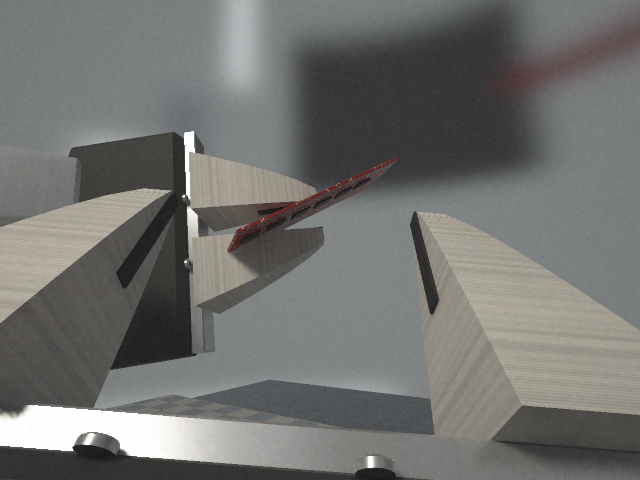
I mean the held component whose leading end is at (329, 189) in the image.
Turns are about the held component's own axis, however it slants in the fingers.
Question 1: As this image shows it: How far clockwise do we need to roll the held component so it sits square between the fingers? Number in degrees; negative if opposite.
25
